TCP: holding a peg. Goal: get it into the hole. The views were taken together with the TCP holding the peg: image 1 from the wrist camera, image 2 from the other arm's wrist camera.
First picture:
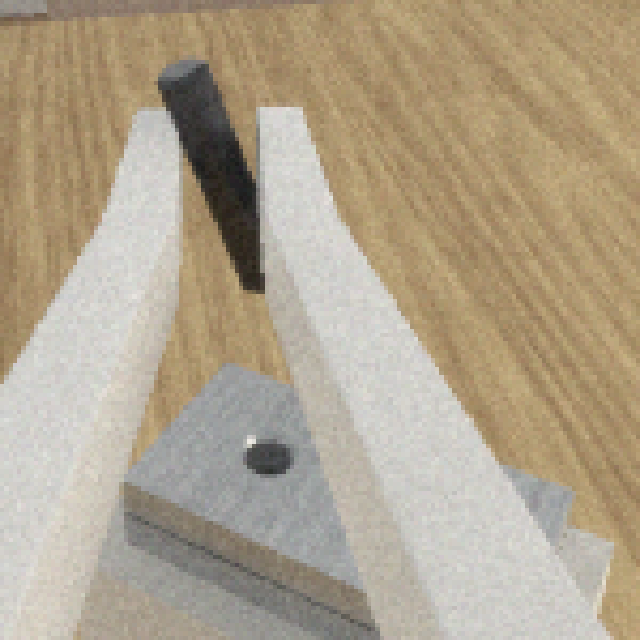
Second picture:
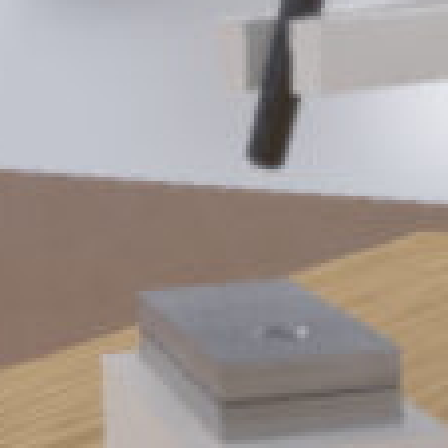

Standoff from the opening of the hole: 27.8 mm
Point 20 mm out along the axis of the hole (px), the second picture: (277, 209)
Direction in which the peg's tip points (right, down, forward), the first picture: [0.34, 0.82, 0.46]

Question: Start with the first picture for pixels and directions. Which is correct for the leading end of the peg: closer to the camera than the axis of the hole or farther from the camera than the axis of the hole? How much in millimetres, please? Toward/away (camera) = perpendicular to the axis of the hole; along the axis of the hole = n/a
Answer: Farther, 2.9 mm
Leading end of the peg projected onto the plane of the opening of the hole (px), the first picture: (266, 439)
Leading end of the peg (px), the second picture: (264, 163)
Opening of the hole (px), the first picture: (268, 454)

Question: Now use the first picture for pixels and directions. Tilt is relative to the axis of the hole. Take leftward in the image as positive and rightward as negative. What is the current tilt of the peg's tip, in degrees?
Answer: -18°

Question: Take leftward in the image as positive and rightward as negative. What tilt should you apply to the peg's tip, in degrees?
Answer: 18°
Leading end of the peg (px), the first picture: (266, 281)
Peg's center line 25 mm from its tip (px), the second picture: (299, 13)
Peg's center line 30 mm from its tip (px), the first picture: (186, 85)
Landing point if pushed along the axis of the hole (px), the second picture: (269, 336)
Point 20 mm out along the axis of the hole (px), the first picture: (269, 342)
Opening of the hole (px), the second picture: (280, 332)

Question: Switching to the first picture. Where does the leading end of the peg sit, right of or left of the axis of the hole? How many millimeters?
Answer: Left, 0.4 mm
